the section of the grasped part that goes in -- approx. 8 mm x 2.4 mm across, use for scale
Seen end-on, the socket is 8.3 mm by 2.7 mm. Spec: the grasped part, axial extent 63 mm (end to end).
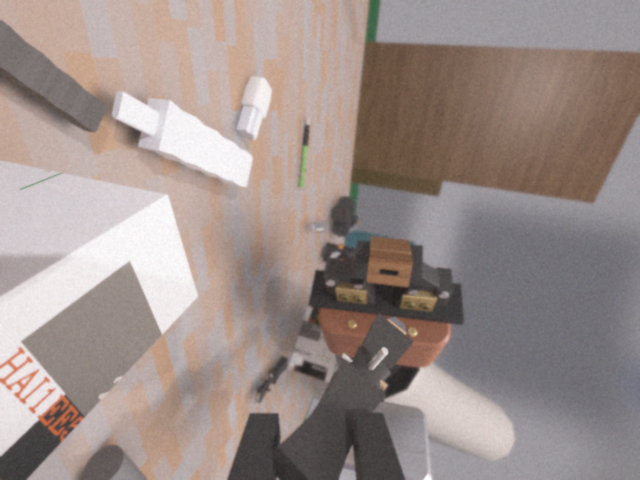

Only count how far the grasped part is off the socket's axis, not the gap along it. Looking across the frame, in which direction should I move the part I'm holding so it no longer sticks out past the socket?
To the left.

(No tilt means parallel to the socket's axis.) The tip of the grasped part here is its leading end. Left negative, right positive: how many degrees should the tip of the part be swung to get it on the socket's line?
-19°

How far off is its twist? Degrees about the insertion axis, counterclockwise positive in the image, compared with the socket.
-24

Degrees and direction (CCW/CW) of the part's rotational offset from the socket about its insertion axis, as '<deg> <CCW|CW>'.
24 CW

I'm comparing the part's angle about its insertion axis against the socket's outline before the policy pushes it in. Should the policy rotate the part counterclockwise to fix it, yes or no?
Yes.

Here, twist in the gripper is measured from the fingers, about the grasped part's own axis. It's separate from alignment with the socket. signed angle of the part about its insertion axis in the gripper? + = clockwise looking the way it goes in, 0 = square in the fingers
+28°

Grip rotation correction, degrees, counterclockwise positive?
+28°

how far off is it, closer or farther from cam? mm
farther, 3 mm

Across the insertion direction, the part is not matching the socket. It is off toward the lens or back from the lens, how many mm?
Back from the lens, 3 mm.

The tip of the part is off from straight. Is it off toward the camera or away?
away

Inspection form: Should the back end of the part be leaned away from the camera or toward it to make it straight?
The back end should be leaned 9° away from the camera.

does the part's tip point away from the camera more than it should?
yes
